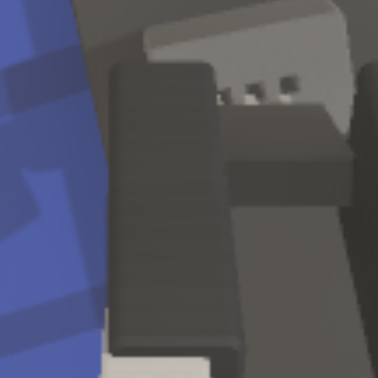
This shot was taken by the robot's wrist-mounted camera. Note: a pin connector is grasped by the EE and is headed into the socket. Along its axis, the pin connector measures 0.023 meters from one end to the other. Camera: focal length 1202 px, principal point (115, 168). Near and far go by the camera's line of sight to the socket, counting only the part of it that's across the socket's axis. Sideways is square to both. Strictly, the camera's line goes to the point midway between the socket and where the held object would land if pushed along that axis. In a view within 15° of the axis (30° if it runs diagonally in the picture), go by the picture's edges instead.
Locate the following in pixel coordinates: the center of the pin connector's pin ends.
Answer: (248, 99)
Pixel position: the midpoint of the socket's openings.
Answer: (255, 92)
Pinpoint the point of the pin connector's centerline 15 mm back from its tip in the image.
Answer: (270, 149)
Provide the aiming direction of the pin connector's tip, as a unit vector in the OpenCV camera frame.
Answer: [-0.03, -0.35, 0.93]
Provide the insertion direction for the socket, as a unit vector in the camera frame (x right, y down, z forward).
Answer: [-0.03, -0.35, 0.93]
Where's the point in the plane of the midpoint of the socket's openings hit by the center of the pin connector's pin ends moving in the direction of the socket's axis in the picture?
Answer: (246, 94)
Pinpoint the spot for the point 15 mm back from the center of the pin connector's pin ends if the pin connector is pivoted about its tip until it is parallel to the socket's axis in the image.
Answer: (270, 149)
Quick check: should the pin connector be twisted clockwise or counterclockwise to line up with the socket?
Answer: counterclockwise
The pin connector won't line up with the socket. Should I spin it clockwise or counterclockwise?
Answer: Spin it 12° counterclockwise.
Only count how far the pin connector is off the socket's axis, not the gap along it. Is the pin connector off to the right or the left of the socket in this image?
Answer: The left
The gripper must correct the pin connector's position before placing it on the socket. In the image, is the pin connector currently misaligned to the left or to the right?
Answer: To the left
